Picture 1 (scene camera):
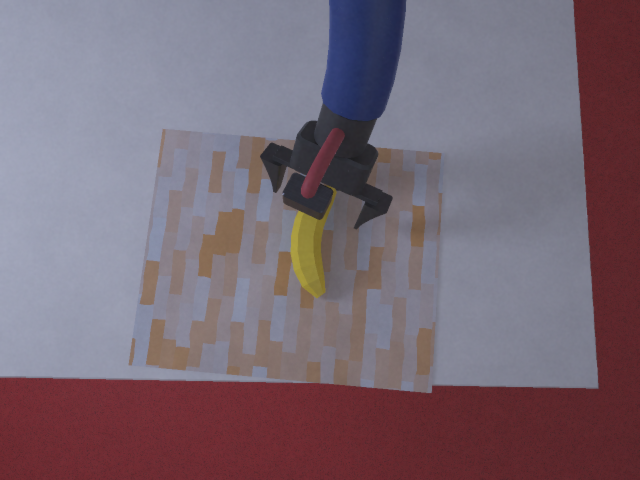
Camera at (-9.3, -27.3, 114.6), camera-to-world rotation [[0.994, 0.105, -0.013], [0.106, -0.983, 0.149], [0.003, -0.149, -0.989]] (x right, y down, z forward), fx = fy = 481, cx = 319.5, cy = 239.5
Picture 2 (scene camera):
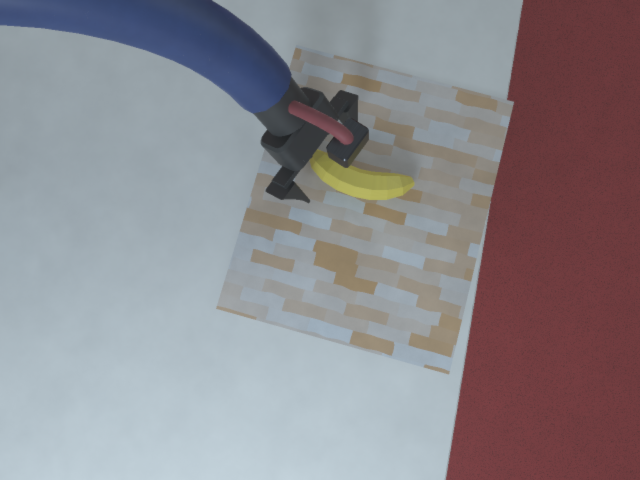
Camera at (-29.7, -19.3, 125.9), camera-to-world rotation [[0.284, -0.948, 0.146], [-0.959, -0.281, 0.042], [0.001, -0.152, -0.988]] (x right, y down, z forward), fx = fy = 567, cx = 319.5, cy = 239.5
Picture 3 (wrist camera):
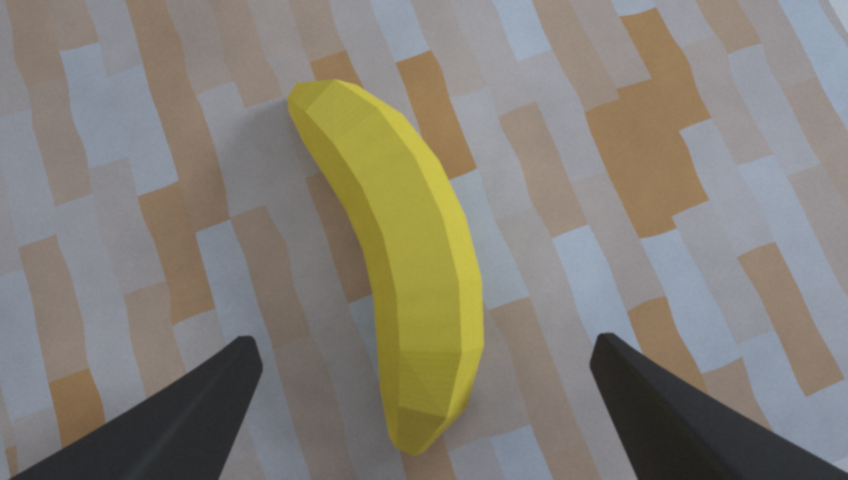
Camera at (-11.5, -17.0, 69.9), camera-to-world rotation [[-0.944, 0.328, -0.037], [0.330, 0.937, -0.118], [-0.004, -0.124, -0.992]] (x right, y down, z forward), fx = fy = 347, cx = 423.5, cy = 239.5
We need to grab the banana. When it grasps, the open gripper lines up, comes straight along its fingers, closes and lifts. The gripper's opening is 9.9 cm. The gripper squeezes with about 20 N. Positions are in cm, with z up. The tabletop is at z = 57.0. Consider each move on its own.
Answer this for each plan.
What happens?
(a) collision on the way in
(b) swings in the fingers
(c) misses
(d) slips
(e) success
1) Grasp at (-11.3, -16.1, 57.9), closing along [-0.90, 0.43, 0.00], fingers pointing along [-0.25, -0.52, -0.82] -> e
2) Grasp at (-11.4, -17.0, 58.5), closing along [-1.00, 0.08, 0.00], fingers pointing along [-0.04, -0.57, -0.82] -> e
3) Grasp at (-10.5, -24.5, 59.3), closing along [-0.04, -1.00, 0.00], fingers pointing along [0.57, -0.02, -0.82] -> a
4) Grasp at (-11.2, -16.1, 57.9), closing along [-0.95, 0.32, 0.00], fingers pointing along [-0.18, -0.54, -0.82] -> e
